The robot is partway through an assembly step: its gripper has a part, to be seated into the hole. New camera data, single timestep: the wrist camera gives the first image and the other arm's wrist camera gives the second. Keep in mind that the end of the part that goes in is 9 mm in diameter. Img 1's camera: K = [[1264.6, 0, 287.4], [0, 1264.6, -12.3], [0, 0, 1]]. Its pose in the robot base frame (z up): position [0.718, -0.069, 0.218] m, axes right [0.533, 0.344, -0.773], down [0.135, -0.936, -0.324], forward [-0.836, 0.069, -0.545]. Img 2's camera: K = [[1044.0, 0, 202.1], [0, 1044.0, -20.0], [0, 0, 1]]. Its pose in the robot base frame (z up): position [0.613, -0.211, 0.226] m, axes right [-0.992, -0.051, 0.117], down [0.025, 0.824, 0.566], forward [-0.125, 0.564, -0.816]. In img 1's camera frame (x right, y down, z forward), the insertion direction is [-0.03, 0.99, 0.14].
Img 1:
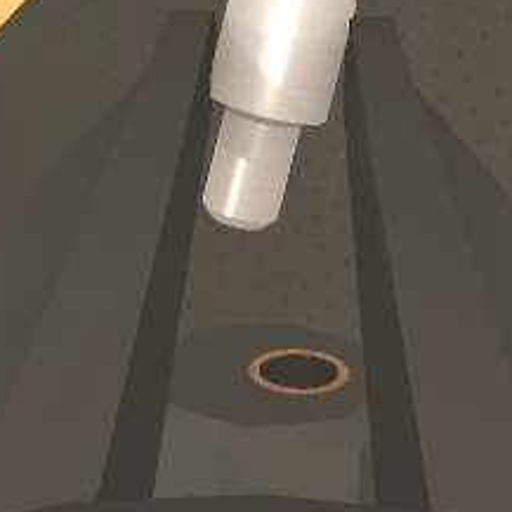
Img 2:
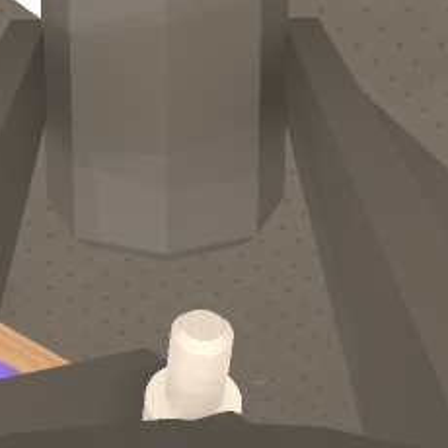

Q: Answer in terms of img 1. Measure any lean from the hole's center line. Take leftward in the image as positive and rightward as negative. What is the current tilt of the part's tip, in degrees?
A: 12°

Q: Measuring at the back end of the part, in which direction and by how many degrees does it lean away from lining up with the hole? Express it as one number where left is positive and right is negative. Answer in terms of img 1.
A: -12°

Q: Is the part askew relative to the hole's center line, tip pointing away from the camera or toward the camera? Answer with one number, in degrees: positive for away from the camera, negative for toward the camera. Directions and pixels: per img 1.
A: -3

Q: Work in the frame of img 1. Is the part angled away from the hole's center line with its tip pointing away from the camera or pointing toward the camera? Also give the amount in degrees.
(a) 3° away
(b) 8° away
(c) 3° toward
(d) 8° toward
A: c

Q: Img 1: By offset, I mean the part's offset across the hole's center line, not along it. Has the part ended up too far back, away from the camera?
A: Yes

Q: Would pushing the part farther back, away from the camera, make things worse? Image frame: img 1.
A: Yes

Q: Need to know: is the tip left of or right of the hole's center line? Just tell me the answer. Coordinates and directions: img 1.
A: left

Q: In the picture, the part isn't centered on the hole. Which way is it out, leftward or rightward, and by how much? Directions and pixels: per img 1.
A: Leftward, 7.8 mm
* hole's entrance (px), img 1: (299, 371)
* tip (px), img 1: (237, 219)
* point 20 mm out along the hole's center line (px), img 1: (304, 204)
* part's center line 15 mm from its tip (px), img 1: (268, 97)
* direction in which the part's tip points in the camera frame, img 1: [-0.24, 0.97, 0.09]
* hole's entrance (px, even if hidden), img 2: (151, 203)
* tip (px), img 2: (203, 325)
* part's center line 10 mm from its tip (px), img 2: (196, 378)
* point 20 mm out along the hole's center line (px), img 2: (152, 329)
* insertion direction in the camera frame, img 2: [0.00, -0.98, -0.22]
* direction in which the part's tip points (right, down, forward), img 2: [0.10, -0.91, -0.40]
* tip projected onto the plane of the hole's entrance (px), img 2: (203, 215)
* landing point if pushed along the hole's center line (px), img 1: (233, 356)
